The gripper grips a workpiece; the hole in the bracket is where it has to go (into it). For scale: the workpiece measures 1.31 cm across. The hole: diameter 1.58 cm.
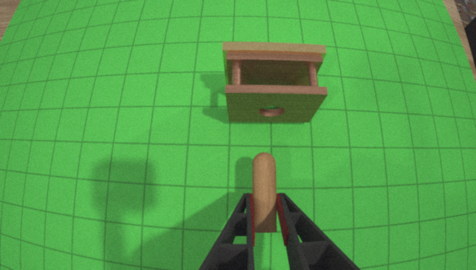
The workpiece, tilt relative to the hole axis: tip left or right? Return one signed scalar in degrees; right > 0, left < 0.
0
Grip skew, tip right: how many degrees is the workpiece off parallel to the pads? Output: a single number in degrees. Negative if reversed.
0
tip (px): (263, 152)
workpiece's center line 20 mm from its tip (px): (264, 188)
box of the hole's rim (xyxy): [258, 106, 285, 116]
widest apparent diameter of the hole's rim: 27 px
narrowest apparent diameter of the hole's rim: 10 px
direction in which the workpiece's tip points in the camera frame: [0.01, -0.96, 0.29]
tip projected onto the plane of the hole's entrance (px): (262, 110)
